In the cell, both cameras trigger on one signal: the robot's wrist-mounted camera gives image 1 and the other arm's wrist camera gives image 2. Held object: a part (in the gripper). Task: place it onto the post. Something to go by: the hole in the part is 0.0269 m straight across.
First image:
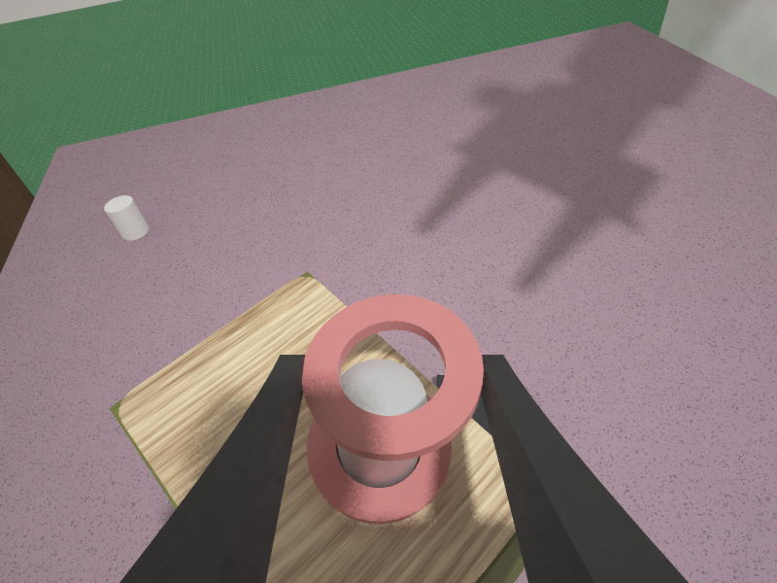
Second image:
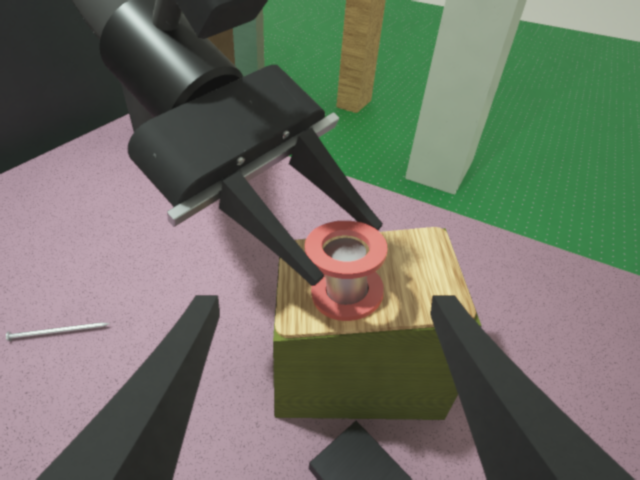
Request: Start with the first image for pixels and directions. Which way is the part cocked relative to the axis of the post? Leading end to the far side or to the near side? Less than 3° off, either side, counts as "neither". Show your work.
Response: Leading end at [392, 373]
10 mm back along its center line: [389, 352]
If it were straight, that would be at [393, 354]
The difference has a component of 1.6 px to the far side
At about 3.69 px/mm, that's 1.6 / 3.69 = 0.4 mm
Its rear end leans asin(0.4 / 10) = 2° that way, so its leading end points to the near side
Answer: neither
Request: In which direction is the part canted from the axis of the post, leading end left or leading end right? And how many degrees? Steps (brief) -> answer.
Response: Leading end at [392, 373]
10 mm back along its center line: [389, 352]
If it were straight, that would be at [393, 354]
The difference has a component of 3.9 px left
At about 4.19 px/mm, that's 3.9 / 4.19 = 0.9 mm
Its rear end leans asin(0.9 / 10) = 5° that way, so its leading end points right
Answer: 5° right
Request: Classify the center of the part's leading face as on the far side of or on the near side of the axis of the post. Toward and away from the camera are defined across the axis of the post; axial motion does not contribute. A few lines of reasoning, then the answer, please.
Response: The first image: leading end at [392, 373], post at [378, 402]
The second image: leading end at [345, 250], post at [343, 252]
Let g be the gap along the axis, d the offset away from the first image's camera, and s the offset to the right in the first image
s ≈ 3.5 mm
In the first image it looks 7.1 mm out along the axis: 0.4 g + 0.92 d - 0.03 s = 7.1
In the second image it looks 0.7 mm out along the axis: 0.73 g - 0.49 d - 0.49 s = 0.7
Solving: g = 6.6 mm, d = 4.9 mm
Answer: Far side
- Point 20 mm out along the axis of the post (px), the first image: [378, 366]
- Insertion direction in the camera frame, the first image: [0.00, 0.60, 0.80]
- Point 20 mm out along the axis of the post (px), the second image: [341, 225]
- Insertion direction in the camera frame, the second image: [0.11, 0.75, 0.66]
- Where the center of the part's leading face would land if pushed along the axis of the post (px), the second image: [346, 259]
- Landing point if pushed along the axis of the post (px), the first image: [392, 384]
